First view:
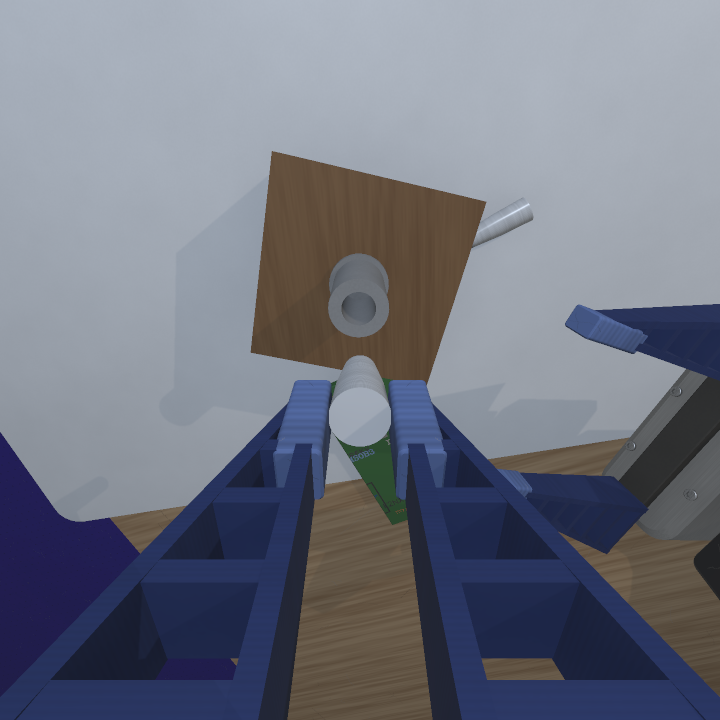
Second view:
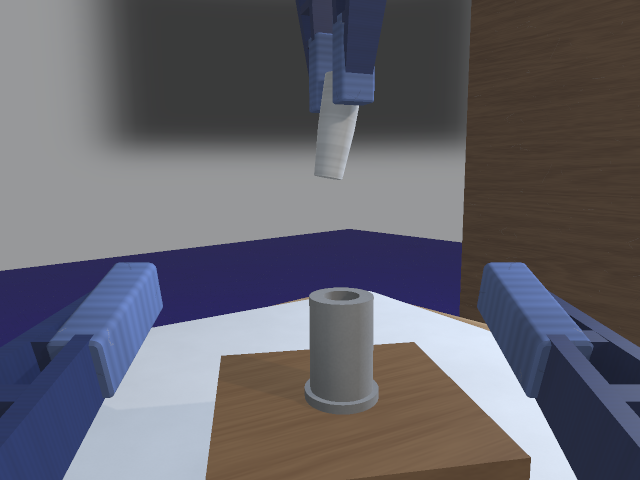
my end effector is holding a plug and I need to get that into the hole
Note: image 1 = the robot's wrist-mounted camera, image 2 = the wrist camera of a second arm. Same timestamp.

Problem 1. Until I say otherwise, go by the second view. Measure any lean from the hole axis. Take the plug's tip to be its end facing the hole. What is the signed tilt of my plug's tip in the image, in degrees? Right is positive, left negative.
-10°

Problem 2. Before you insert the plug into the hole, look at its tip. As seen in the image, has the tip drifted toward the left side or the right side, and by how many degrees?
The left side, 10 degrees

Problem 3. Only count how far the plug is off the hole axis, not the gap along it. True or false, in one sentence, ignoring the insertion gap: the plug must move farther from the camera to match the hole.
True, it must move farther from the camera.

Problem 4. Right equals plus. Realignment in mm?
4.4 mm

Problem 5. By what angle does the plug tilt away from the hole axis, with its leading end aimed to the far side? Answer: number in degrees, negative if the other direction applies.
-4

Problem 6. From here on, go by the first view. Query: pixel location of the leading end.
(359, 371)

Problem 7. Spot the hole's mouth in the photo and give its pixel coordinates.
(358, 309)

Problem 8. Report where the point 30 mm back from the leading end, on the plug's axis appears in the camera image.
(359, 412)

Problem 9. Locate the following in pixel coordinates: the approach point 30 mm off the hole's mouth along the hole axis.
(358, 340)

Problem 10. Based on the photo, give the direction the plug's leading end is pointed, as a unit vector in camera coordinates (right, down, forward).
[0.00, -0.26, 0.97]

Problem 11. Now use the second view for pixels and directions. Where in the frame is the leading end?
(328, 177)

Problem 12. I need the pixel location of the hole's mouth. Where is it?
(341, 295)

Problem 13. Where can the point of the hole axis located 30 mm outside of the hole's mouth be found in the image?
(341, 208)

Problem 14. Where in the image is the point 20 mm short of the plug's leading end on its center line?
(338, 116)

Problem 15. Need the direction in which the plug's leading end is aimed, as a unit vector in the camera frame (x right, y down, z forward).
[-0.16, 0.98, 0.08]

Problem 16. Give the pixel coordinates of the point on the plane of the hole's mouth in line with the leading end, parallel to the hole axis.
(328, 297)

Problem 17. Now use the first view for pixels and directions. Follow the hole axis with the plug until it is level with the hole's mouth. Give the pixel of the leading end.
(359, 321)

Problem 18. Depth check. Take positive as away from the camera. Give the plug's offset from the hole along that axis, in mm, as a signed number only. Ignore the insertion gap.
+5.0

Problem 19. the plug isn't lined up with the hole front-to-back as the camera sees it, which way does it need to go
forward, toward the camera
